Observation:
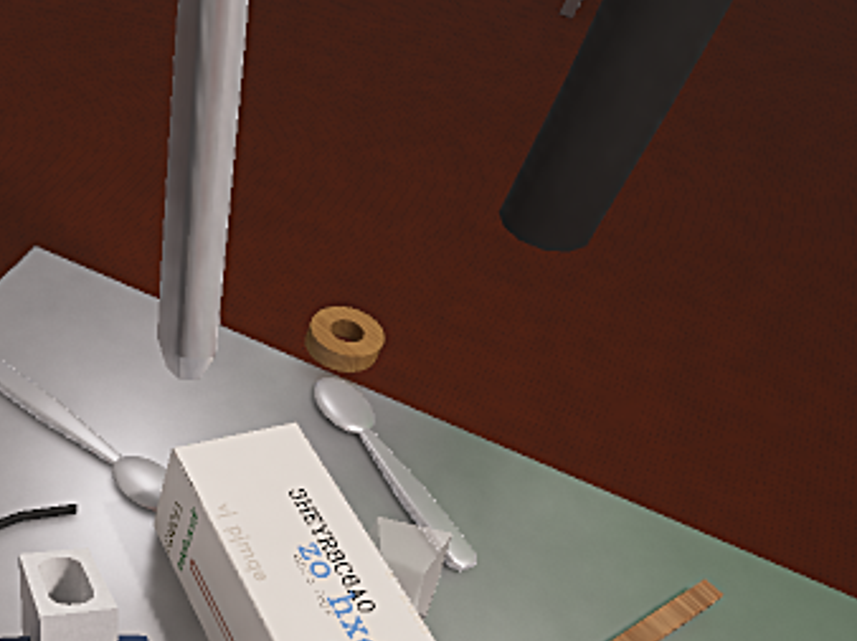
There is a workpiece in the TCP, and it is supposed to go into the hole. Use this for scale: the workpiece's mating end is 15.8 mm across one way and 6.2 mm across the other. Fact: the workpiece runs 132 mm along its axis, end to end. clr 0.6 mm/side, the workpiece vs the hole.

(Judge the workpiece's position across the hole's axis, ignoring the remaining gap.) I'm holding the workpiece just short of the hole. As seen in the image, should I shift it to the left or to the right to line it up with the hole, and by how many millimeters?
To the left, 18.0 mm
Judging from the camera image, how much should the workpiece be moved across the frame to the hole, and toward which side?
18.0 mm toward the left
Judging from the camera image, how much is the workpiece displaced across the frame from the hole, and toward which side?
18.0 mm toward the right
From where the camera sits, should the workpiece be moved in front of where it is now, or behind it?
in front
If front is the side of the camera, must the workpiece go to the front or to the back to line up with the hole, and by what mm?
To the front, 4.9 mm.
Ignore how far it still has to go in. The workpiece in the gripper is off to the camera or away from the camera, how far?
Away from the camera, 4.9 mm.
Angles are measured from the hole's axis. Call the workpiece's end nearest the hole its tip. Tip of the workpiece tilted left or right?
Left
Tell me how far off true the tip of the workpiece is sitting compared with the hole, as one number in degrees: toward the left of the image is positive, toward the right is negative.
2°
